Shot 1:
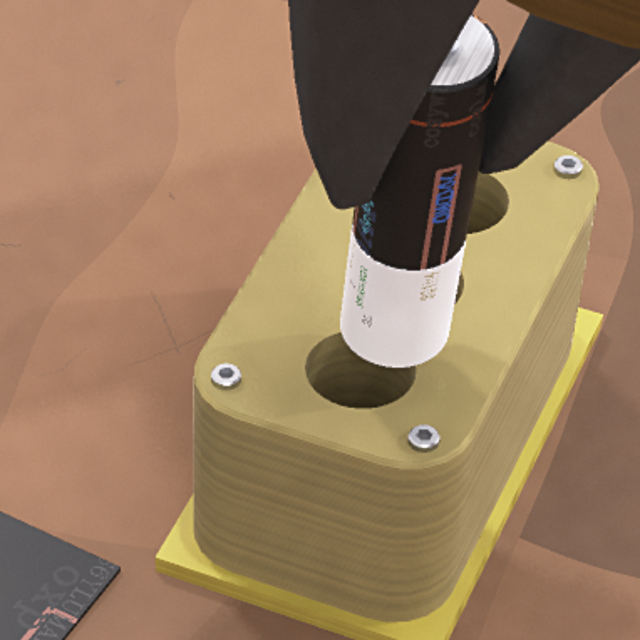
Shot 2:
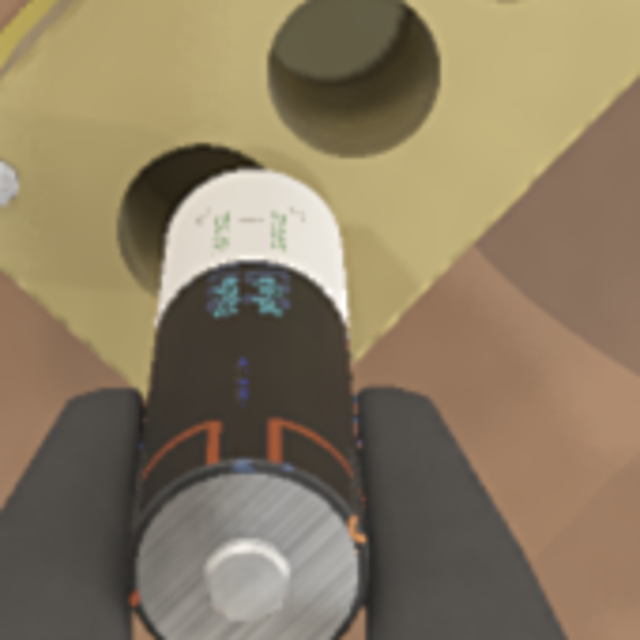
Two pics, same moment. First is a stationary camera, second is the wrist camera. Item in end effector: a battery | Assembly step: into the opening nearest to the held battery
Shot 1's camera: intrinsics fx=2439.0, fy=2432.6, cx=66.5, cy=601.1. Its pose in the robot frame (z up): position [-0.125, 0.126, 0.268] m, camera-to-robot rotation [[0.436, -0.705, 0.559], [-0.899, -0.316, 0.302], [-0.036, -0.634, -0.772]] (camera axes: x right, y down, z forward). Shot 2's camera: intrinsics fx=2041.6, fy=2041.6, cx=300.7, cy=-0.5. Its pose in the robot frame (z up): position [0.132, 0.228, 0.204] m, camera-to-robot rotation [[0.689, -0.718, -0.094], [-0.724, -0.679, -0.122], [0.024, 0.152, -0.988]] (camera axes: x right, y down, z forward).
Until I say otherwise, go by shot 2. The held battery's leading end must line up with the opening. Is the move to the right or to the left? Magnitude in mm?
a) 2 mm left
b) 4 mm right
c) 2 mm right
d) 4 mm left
d

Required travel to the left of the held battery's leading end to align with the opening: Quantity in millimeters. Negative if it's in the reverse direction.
4

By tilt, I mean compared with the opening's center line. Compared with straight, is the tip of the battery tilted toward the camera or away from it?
The tip is tilted 6.1° toward the camera.

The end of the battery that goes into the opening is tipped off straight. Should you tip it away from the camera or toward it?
away
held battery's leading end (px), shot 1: (394, 327)
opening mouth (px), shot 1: (360, 368)
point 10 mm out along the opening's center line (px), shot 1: (364, 314)
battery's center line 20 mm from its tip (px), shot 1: (410, 223)
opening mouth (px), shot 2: (203, 228)
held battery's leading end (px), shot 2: (254, 251)
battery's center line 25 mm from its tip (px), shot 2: (251, 385)
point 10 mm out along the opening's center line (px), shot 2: (200, 261)
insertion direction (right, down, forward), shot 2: [-0.02, -0.15, 0.99]
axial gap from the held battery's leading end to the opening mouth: 7 mm
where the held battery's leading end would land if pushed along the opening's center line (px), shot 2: (253, 230)
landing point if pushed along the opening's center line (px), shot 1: (391, 362)
